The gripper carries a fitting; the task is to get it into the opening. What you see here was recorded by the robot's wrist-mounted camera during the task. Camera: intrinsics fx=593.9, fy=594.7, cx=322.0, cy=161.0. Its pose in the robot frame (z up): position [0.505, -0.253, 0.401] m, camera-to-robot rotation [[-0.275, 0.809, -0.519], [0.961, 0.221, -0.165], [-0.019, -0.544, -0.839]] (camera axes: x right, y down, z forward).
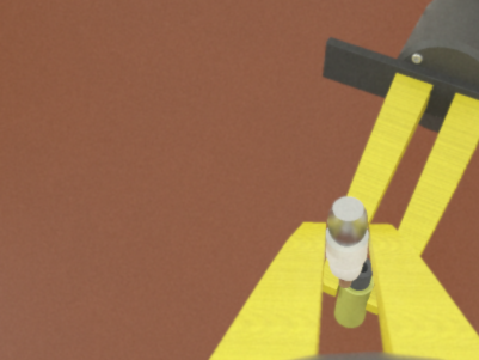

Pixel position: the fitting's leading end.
(345, 283)

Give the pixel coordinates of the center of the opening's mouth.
(361, 266)

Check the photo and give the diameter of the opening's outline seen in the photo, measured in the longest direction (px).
14 px

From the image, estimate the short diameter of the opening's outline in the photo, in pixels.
12 px

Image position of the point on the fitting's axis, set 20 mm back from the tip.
(346, 249)

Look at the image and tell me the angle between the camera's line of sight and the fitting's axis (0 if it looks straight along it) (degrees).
30.9°

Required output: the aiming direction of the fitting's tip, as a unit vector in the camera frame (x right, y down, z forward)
[0.00, 0.67, 0.74]

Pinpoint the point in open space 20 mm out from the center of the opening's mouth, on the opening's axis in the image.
(369, 232)

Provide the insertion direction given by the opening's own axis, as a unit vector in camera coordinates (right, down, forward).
[-0.09, 0.67, 0.73]

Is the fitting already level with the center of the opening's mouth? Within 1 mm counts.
Yes

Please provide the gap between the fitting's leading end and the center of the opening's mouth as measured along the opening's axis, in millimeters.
0.3 mm

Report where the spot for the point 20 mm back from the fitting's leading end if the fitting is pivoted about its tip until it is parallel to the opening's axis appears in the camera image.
(352, 249)

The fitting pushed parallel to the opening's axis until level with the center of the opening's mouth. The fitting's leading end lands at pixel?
(344, 283)

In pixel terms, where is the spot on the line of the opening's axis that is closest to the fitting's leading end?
(361, 266)

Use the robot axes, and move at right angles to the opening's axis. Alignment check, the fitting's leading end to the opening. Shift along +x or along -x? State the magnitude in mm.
-x, 7.9 mm

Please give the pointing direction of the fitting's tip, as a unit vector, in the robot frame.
[0.16, 0.03, -0.99]

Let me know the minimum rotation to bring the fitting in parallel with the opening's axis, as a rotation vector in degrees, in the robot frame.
[-5, -2, -1]

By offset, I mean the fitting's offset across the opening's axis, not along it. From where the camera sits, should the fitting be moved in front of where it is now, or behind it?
behind

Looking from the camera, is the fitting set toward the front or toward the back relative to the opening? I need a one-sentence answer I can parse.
It is set toward the front.

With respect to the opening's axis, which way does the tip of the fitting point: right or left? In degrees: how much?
Right, 5.1°

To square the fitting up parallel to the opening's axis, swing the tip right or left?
Left
